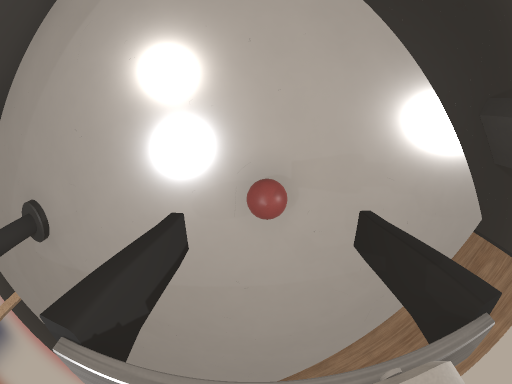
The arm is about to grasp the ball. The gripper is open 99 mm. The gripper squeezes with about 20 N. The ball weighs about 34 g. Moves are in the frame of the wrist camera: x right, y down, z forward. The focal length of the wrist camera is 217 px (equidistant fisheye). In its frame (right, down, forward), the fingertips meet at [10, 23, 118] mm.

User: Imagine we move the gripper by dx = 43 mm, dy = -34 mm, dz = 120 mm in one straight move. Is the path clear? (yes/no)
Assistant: no

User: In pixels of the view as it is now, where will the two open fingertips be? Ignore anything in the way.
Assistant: [259, 181] and [344, 181]
